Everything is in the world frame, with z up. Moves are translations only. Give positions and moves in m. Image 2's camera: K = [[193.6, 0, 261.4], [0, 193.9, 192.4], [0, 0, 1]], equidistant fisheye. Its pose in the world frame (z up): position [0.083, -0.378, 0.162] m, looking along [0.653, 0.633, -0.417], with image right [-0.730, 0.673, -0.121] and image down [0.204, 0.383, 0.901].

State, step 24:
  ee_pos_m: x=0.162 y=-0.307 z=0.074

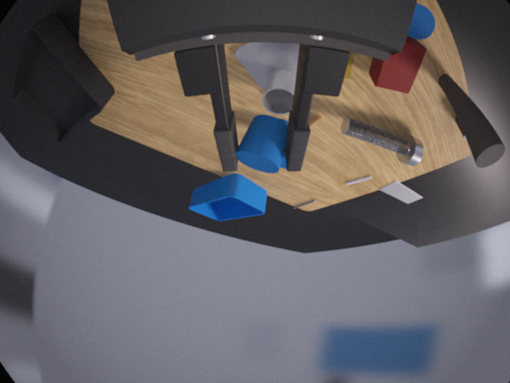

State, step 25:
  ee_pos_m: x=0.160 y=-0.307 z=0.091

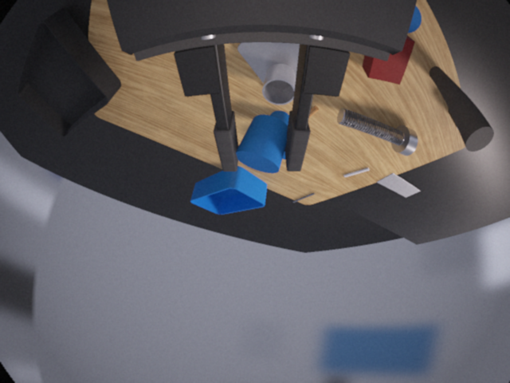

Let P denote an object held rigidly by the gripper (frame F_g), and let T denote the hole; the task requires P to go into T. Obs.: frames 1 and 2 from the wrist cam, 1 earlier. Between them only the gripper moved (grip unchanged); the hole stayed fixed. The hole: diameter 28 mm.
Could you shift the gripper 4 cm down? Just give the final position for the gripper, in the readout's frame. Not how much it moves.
x=0.160 y=-0.307 z=0.051
